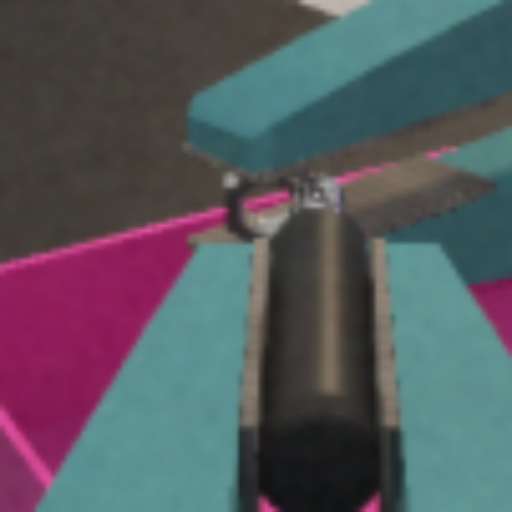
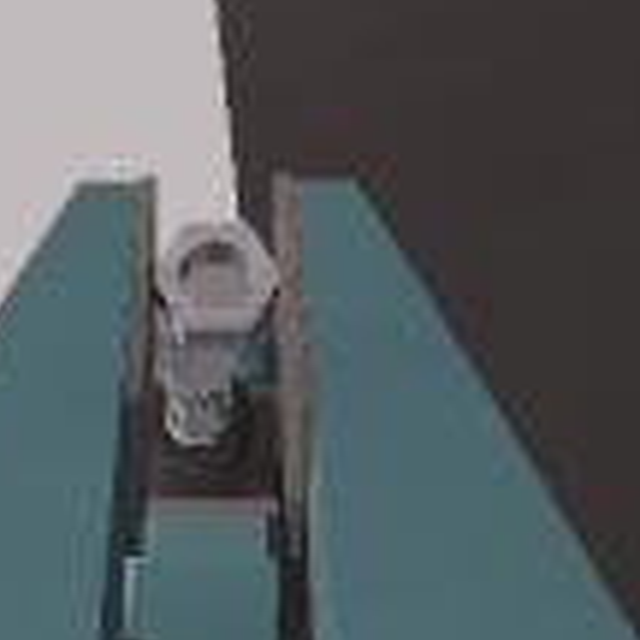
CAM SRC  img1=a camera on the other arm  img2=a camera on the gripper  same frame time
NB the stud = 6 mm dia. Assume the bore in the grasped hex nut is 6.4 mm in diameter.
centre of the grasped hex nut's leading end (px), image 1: (267, 209)
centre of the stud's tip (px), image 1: (320, 198)
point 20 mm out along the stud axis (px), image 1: (320, 138)
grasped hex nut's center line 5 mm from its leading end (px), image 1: (268, 193)
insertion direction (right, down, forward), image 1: [0.00, 0.41, -0.91]
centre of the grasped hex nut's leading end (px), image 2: (216, 296)
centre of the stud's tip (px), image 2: (198, 363)
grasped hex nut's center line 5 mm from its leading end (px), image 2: (216, 275)
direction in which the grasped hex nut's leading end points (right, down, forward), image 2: [0.00, 0.39, 0.92]
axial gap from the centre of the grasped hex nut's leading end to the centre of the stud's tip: 0.2 mm
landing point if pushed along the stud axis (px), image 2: (216, 297)
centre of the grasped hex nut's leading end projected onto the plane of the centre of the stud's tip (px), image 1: (267, 210)
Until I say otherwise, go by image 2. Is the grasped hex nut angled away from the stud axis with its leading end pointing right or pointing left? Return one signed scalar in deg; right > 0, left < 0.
1
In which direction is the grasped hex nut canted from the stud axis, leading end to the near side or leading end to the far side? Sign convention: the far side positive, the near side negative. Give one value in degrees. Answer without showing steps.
0
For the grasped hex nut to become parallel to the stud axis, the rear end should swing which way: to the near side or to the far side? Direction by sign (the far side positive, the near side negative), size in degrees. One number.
0
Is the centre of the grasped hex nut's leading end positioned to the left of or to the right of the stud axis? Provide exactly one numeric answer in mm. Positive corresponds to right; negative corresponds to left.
1.4
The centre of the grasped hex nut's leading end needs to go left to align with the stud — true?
yes
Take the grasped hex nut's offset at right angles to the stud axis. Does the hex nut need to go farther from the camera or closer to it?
Closer to the camera, by 6.1 mm.
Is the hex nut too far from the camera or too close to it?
Too far from the camera, by 6.1 mm.
